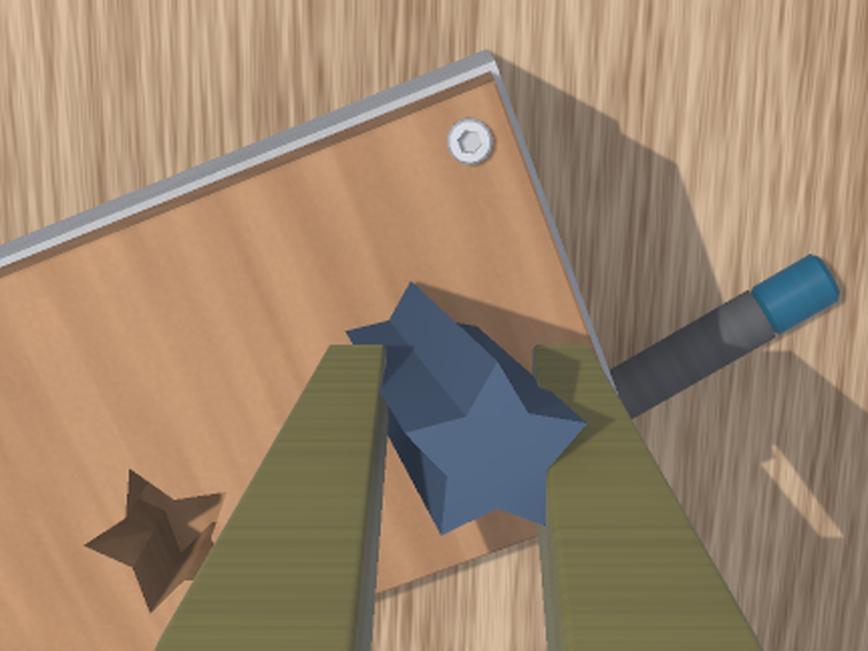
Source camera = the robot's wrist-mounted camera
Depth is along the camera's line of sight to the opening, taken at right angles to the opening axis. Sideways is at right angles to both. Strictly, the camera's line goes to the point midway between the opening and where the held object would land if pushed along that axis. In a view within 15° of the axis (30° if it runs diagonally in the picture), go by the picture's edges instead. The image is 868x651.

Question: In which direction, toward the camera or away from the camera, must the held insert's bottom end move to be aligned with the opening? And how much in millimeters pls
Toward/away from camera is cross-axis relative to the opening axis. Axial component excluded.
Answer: Away, 37.4 mm
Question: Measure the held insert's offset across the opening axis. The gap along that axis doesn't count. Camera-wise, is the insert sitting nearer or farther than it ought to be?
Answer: nearer
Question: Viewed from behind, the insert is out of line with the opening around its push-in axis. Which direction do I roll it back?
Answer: Counterclockwise
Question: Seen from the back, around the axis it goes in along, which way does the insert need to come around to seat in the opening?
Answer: Counterclockwise
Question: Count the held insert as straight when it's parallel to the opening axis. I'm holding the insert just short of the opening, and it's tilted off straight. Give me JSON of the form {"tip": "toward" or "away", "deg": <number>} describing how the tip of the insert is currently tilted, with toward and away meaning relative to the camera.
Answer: {"tip": "away", "deg": 6.9}
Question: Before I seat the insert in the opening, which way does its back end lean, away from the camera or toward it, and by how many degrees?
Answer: Toward the camera, by 6.9 degrees.
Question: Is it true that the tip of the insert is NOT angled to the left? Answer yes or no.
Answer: no
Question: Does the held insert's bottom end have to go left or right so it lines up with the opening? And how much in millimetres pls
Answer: Left, 20.7 mm
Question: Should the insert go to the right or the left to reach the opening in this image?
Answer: The left
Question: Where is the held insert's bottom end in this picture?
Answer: [411, 349]
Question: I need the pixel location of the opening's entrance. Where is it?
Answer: [165, 541]
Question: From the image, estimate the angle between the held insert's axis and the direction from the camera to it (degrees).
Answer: 14.3°
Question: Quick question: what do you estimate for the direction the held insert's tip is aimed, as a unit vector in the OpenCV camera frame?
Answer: [-0.20, -0.25, 0.95]
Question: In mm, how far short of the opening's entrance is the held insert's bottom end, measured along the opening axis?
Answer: 1.9 mm
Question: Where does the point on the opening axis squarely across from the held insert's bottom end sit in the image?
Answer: [162, 546]
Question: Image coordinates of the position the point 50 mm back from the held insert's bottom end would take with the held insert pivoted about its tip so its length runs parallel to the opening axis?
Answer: [393, 487]
